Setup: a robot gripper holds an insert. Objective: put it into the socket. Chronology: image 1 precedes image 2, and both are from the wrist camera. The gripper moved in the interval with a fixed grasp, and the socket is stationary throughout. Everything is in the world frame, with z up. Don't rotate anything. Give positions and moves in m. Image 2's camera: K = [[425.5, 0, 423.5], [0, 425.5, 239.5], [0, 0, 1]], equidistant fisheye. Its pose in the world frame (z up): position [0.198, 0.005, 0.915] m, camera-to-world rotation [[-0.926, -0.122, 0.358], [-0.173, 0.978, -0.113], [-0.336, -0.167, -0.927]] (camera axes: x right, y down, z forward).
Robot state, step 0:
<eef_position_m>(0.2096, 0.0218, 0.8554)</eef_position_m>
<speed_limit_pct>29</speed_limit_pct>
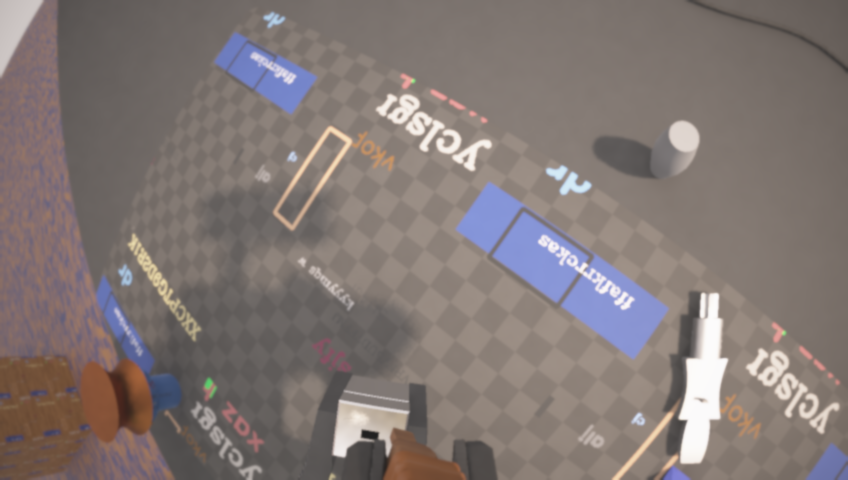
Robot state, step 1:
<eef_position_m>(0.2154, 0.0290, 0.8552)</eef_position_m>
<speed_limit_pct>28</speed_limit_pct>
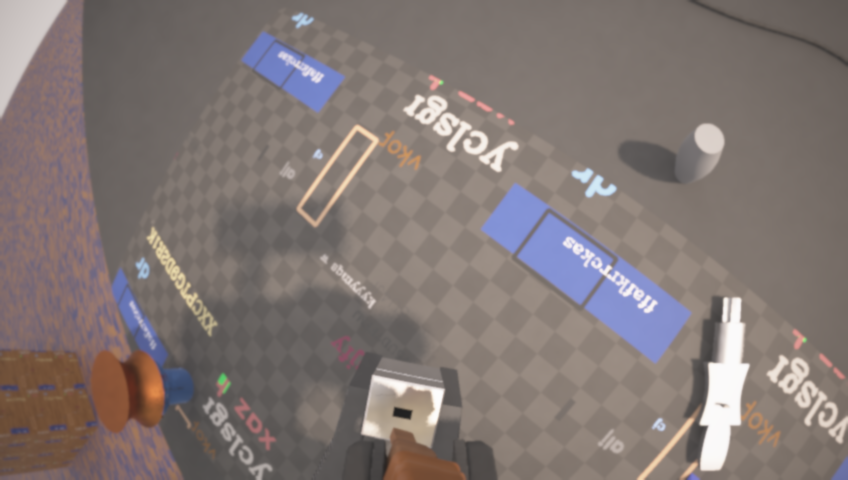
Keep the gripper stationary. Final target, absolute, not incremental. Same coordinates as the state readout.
(0.2154, 0.0290, 0.8552)
